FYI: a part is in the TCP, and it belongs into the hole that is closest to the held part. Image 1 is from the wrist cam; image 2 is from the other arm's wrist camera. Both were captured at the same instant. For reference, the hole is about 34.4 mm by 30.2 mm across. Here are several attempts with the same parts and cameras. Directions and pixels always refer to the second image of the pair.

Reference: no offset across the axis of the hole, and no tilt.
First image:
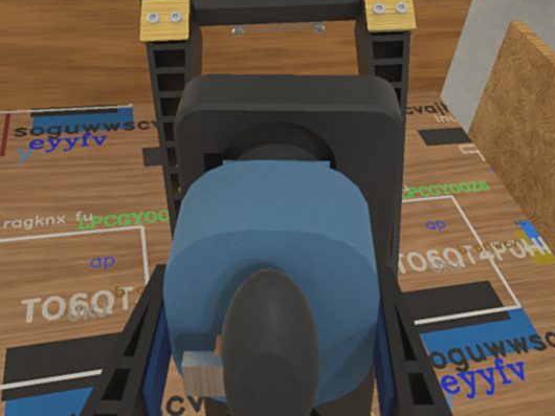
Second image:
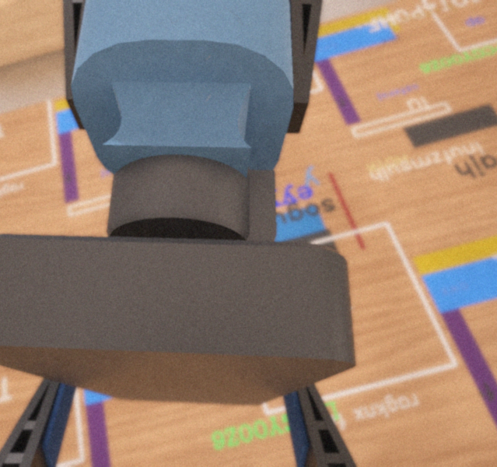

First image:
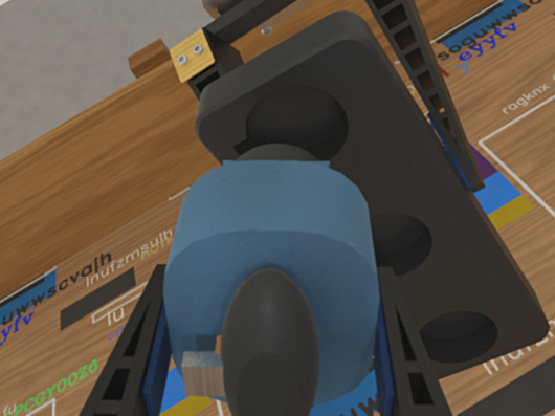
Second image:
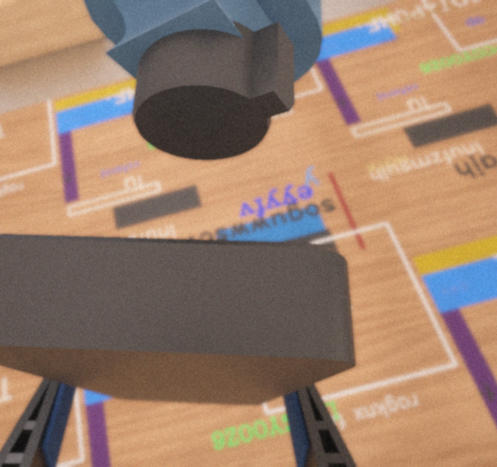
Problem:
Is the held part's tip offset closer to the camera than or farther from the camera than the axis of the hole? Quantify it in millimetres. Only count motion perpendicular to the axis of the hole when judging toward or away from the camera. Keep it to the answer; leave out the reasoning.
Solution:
5 mm closer
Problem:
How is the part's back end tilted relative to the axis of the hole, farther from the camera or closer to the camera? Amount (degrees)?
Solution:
2° closer
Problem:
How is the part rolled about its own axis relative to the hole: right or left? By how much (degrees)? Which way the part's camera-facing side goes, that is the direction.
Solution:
33° left

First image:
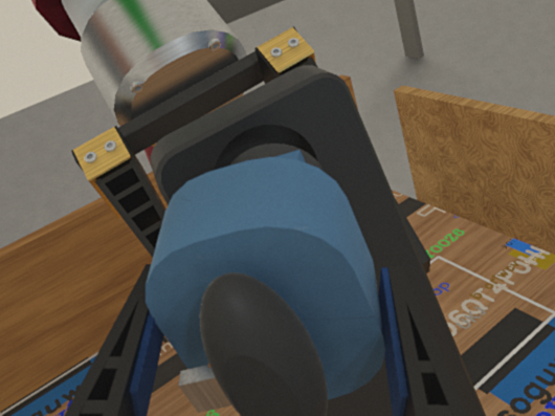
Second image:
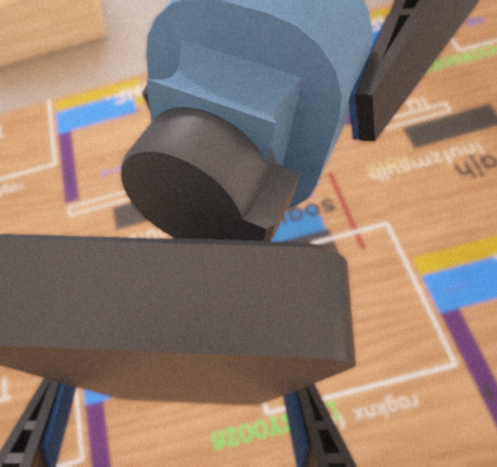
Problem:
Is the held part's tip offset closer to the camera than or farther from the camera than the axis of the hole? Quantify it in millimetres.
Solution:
3 mm closer
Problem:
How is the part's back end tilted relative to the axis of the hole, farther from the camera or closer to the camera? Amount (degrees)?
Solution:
10° farther
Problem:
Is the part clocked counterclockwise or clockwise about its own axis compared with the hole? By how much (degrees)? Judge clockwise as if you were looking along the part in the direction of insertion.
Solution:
1° clockwise

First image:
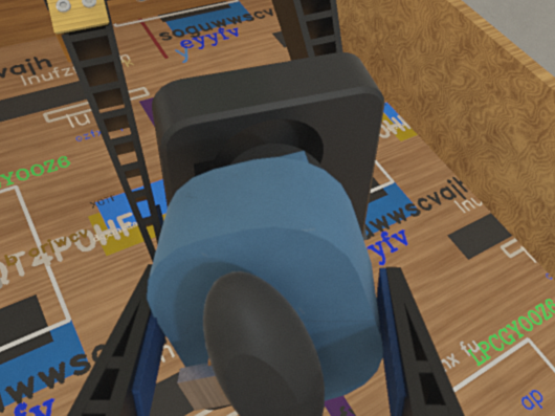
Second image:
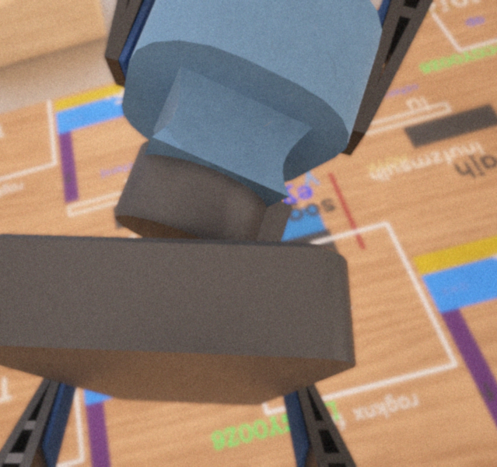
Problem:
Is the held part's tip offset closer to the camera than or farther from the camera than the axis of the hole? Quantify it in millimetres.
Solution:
1 mm farther
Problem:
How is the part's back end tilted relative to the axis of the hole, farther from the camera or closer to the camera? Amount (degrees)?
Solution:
11° closer
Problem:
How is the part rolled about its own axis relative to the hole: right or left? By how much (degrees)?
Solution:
17° right
